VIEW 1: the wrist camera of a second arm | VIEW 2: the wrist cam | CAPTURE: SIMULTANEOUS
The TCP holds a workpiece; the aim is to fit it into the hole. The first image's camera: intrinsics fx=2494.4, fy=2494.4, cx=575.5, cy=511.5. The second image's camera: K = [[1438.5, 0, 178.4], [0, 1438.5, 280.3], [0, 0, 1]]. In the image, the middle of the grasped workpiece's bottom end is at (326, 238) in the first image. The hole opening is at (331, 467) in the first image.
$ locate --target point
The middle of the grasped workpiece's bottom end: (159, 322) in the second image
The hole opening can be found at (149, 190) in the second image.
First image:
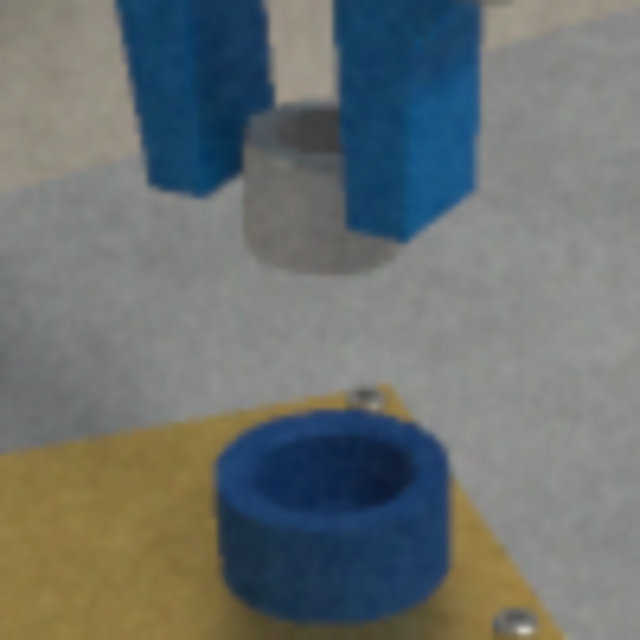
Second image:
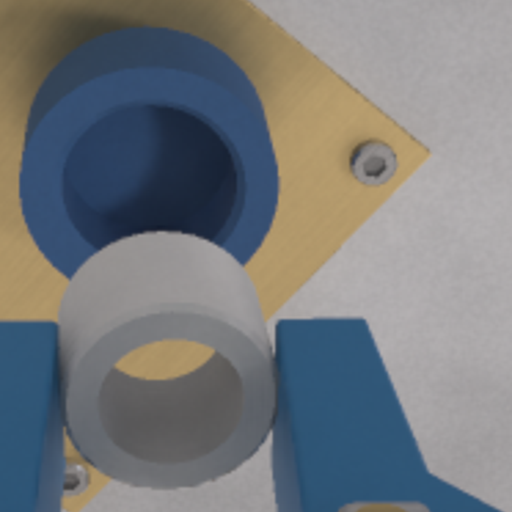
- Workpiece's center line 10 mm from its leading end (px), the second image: (167, 376)
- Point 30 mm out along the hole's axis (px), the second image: (156, 314)
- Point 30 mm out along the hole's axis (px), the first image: (321, 263)
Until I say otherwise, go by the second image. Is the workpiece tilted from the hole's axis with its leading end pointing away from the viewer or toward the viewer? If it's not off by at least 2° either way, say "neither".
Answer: neither
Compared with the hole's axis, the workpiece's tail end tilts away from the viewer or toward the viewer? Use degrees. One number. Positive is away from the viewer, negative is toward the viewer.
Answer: 0.0
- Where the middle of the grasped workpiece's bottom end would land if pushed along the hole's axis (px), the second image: (151, 184)
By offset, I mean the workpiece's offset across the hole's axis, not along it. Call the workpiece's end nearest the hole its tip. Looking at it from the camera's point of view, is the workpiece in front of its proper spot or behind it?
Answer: front
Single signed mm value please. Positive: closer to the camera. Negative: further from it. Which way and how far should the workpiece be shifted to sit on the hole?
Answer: -0.8
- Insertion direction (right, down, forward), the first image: [-0.01, 0.85, 0.53]
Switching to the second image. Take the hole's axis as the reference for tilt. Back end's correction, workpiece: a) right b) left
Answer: b
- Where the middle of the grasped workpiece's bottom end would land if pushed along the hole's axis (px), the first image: (336, 465)
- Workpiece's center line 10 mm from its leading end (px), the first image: (325, 165)
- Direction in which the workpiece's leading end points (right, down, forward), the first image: [-0.05, 0.84, 0.55]
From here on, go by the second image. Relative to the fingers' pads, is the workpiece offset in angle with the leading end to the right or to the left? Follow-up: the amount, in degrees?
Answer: 4.3° left
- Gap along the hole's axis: 33.2 mm
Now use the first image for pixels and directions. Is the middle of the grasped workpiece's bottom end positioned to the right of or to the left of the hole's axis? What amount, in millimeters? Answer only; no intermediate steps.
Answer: 0.7 mm right
